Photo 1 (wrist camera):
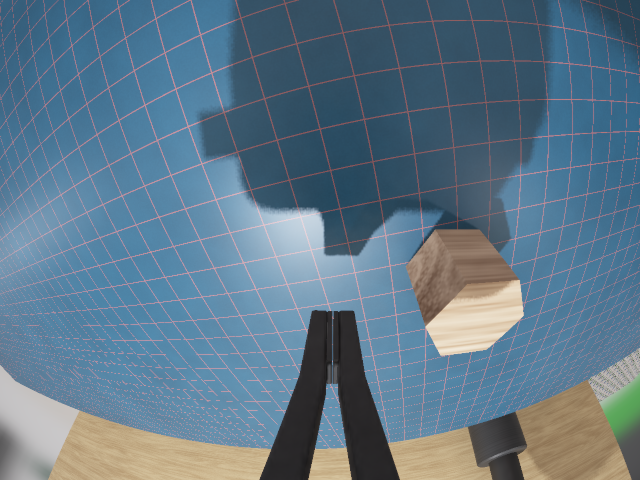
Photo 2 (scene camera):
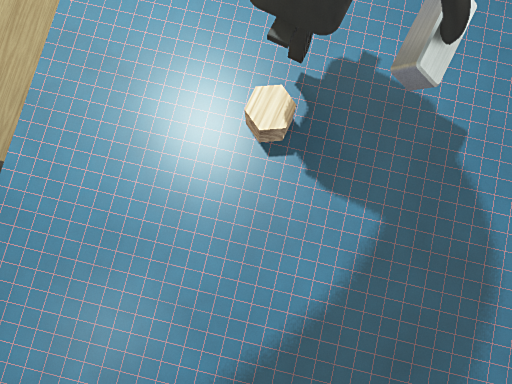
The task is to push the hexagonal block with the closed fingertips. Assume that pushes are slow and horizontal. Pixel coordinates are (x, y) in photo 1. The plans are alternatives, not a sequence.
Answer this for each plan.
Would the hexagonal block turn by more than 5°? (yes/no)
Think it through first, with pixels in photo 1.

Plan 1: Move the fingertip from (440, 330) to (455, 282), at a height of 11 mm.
Center of mass: (463, 290)
The line of the push goes through the center of mass.
That leaves almost no lever to turn it.
Answer: no

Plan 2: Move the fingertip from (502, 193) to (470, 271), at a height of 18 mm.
Center of mass: (463, 290)
The line of the push goes through the center of mass.
That leaves almost no lever to turn it.
Answer: no
